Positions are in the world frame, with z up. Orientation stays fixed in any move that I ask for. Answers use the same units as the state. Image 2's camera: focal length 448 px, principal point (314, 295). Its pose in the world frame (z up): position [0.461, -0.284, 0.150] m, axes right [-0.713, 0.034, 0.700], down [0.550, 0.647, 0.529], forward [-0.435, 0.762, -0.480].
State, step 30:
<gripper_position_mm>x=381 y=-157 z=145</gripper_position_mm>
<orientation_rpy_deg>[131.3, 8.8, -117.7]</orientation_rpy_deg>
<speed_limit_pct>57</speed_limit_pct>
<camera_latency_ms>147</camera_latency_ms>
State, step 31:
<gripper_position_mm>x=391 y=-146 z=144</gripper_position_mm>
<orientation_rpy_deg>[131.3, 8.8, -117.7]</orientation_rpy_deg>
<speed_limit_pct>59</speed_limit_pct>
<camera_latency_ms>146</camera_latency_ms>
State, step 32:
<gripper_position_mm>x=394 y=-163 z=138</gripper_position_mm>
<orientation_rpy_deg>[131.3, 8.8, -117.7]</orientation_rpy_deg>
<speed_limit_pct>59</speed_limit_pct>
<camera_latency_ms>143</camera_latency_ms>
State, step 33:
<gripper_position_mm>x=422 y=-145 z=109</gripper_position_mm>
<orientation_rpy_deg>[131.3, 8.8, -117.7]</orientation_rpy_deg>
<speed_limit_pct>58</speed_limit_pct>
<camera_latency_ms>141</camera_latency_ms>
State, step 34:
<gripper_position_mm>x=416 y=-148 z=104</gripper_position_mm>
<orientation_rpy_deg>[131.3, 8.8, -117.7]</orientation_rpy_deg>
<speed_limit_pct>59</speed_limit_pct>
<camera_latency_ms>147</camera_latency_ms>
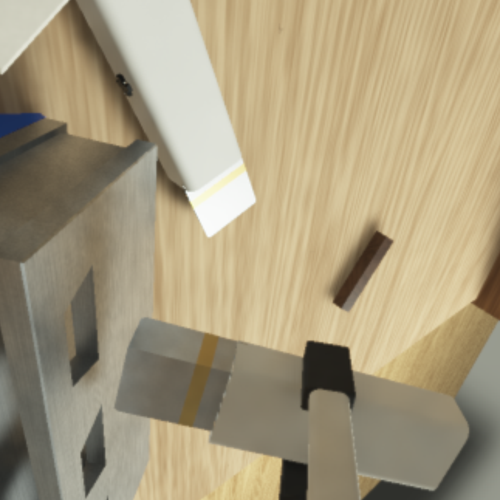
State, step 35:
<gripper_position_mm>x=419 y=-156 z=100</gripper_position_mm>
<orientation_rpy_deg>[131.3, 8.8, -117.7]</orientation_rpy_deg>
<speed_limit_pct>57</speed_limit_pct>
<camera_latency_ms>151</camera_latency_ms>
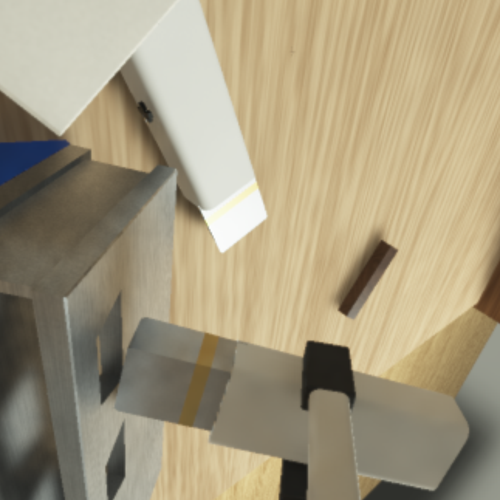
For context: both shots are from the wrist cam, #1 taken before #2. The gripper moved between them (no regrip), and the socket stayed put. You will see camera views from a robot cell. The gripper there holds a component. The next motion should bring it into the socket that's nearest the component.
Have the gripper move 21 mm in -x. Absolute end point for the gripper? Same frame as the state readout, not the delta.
x=398 y=-156 z=100
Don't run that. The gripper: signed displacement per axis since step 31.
x=28 y=-10 z=-44
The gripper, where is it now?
x=419 y=-156 z=100
